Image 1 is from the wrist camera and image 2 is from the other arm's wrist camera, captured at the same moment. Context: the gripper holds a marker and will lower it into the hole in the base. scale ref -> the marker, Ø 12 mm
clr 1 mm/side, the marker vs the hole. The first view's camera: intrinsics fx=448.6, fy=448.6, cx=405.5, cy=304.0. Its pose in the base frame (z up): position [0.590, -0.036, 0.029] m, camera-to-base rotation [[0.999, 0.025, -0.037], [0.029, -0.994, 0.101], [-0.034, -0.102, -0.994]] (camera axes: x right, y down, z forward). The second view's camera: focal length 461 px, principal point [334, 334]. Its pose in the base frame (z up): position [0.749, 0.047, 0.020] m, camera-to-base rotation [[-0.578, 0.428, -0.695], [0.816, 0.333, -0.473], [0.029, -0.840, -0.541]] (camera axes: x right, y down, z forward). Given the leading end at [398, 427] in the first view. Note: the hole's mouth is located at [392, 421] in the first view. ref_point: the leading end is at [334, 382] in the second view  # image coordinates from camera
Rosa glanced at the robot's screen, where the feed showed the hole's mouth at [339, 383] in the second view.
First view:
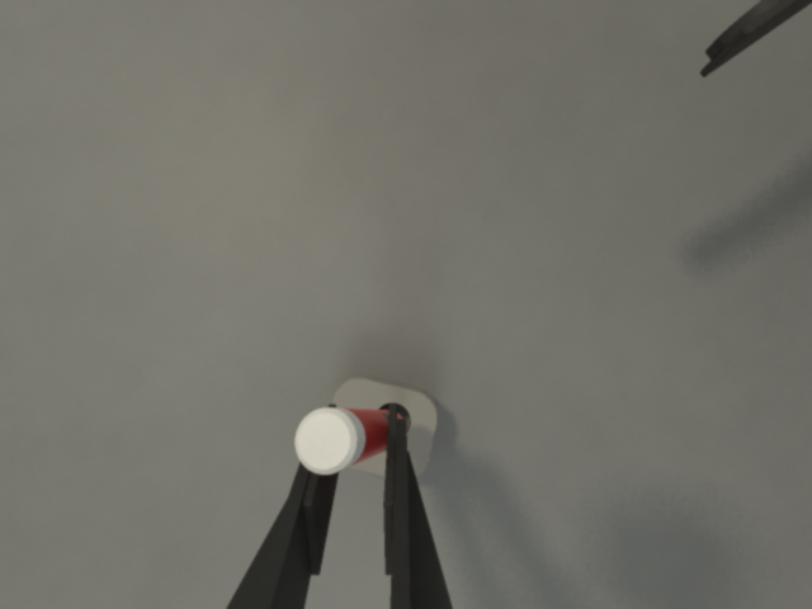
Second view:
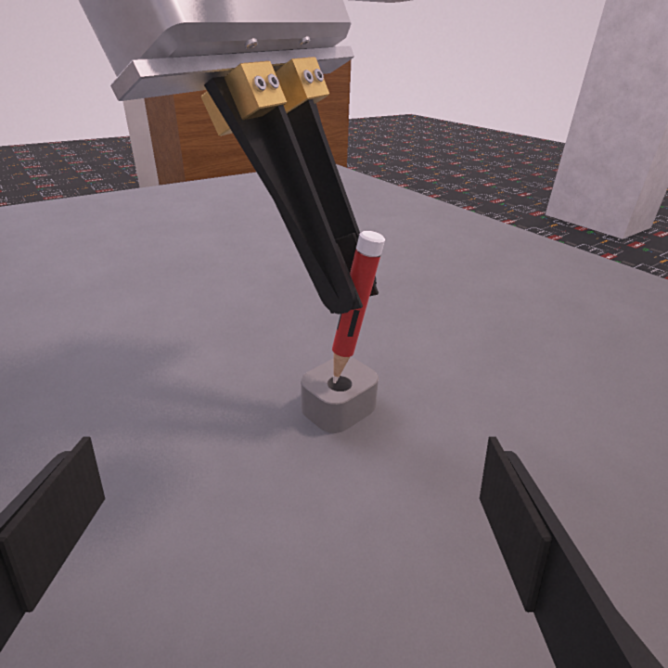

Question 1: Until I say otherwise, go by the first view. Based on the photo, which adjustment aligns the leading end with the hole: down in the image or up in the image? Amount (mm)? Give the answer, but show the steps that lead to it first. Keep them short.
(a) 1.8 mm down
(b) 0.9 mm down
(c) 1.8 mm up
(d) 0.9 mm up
Leading end at [398, 427], hole at [392, 421]
Gap along the axis ≈ 1.4 mm
Pushed straight in, it lands at [398, 426]
Its miss has a component of 5.0 px down in the image
Scale that way ≈ 2.73 px/mm
Offset = 5.0 / 2.73 = 1.8 mm
Final answer: c

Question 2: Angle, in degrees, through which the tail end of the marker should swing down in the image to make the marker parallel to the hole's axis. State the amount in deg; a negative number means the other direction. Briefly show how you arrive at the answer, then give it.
Leading end at [398, 427]
50 mm back along its center line: [368, 432]
If it were straight, that would be at [389, 459]
The difference has a component of 26.4 px up in the image
At about 3.92 px/mm, that's 26.4 / 3.92 = 6.7 mm
Its tail end leans asin(6.7 / 50) = 8° that way, so its leading end points down in the image
Final answer: +8
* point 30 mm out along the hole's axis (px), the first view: [386, 436]
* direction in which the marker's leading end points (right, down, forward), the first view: [0.14, 0.23, 0.96]
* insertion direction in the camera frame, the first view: [0.03, 0.10, 0.99]
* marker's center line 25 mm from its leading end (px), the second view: [344, 345]
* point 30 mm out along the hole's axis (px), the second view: [341, 338]
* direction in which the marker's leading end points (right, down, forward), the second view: [-0.20, 0.83, 0.52]
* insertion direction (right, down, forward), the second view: [-0.03, 0.84, 0.54]
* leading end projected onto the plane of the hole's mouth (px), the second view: [334, 384]

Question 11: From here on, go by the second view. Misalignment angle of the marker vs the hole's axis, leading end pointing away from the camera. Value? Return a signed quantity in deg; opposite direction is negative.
-1

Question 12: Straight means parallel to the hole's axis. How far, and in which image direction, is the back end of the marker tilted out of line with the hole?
10° to the right
